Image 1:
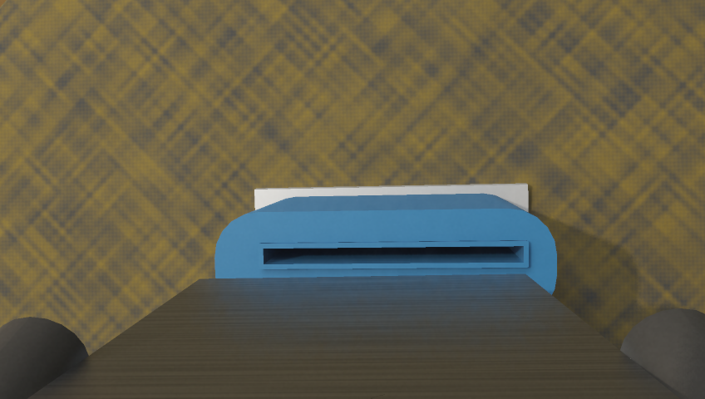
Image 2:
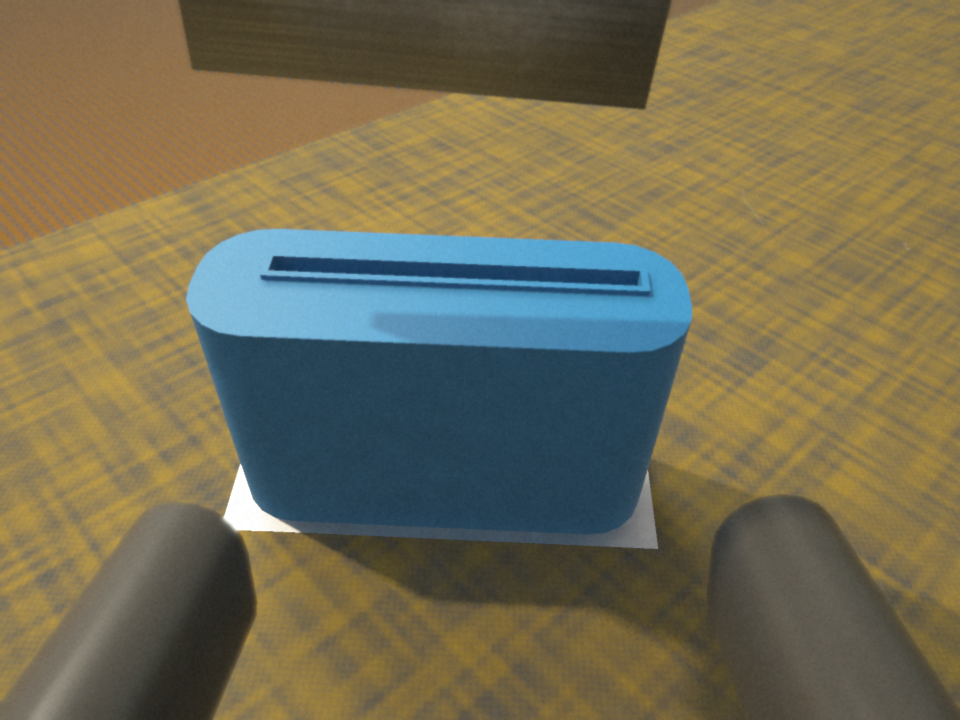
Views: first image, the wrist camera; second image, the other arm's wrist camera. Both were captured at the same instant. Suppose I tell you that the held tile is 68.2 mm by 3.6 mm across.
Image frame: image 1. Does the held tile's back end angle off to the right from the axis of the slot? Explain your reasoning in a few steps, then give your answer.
Leading end at x=361, y=284
50 mm back along its center line: x=351, y=360
If it were straight, that would be at x=331, y=362
The difference has a component of 19.7 px to the right
At about 7.49 px/mm, that's 19.7 / 7.49 = 2.6 mm
Its back end leans asin(2.6 / 50) = 3° that way, so its leading end points to the left
Answer: Yes
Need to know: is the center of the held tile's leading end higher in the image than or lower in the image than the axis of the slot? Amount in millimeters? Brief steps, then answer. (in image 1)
Leading end at x=361, y=284, slot at x=391, y=255
Gap along the axis ≈ 36.4 mm
Pushed straight in, it lands at x=371, y=256
Its miss has a component of 1.2 px toward the bottom of the picture
Scale that way ≈ 3.74 px/mm
Offset = 1.2 / 3.74 = 0.3 mm
Answer: Lower, 0.3 mm
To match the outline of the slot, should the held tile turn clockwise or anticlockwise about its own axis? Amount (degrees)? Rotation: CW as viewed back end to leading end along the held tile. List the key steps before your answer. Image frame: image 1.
Across its leading end, its midline runs from x=200, y=287 to x=525, y=282
Matched to the slot, that would run from x=200, y=287 to x=525, y=282
So it's rolled about 0°
Answer: 0°
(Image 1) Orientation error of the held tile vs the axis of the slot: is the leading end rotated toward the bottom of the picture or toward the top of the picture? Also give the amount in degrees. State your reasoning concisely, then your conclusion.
Leading end at x=361, y=284
50 mm back along its center line: x=351, y=360
If it were straight, that would be at x=331, y=362
The difference has a component of 2.9 px toward the top of the picture
At about 7.37 px/mm, that's 2.9 / 7.37 = 0.4 mm
Its back end leans asin(0.4 / 50) = 0° that way
Answer: 0°
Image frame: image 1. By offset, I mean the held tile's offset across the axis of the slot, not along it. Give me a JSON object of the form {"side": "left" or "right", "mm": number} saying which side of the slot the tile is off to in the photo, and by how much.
{"side": "left", "mm": 5.1}
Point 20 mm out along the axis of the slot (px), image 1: x=388, y=269
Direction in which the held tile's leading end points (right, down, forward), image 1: [0.04, -0.07, 1.00]
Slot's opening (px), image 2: x=455, y=270
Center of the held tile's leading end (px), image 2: x=421, y=85
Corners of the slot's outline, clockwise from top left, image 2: x=273, y=255, x=640, y=270, x=642, y=286, x=267, y=270
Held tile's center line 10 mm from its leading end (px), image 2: x=422, y=19
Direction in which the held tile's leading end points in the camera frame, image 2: [-0.07, 0.69, 0.72]
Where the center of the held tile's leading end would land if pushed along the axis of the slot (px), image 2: x=427, y=270
